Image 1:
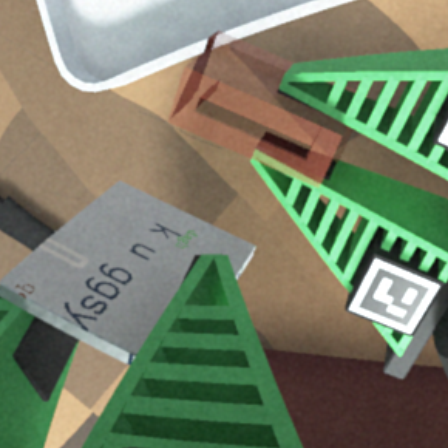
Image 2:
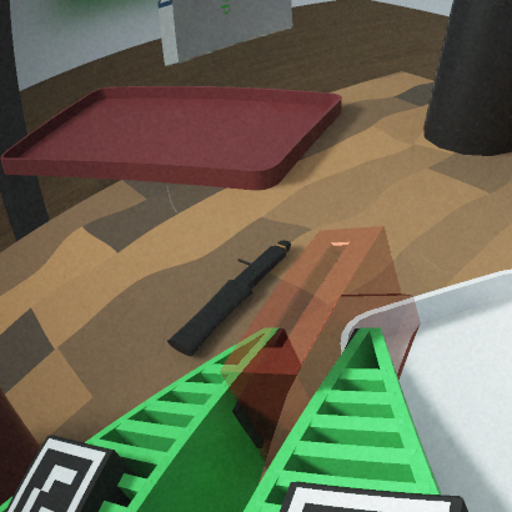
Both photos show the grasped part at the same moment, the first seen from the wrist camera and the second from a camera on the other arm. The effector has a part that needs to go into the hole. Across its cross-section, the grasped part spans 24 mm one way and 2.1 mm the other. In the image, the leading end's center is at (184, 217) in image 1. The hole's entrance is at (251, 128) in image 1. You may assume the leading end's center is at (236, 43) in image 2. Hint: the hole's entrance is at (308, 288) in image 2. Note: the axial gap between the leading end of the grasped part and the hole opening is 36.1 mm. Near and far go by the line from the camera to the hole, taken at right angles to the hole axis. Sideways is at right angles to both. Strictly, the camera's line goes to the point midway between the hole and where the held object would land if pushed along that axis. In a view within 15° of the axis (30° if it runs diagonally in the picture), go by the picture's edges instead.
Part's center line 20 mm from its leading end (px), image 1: (125, 282)
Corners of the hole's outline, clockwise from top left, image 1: (199, 97), (310, 146), (305, 158), (194, 110)
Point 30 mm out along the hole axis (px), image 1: (198, 198)
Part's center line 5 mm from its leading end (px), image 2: (233, 3)
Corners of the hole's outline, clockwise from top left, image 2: (332, 243), (347, 243), (280, 346), (263, 345)
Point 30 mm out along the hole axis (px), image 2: (247, 90)
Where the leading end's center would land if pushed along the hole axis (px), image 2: (307, 289)
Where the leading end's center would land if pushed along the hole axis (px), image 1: (252, 128)
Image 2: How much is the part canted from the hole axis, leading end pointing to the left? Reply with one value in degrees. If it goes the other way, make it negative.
6
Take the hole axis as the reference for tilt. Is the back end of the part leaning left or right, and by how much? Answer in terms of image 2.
Right, 6°
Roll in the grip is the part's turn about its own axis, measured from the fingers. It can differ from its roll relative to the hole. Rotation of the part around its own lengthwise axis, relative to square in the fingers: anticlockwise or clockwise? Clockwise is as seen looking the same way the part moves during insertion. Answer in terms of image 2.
Clockwise
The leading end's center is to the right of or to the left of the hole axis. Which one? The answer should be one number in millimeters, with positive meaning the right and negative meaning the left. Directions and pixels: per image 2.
-0.1
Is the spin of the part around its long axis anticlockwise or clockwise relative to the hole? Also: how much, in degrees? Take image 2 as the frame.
0°
